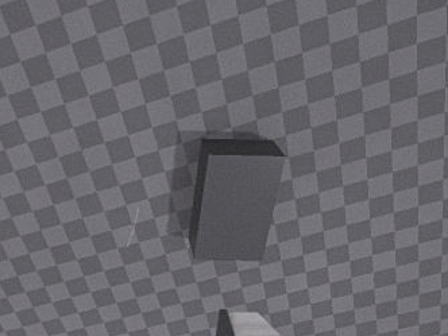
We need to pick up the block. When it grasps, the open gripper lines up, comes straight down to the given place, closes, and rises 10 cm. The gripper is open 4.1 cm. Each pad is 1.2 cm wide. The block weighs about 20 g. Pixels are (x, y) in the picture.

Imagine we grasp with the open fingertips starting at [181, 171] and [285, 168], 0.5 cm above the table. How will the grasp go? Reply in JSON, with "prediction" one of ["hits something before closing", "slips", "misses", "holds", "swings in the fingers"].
{"prediction": "holds"}
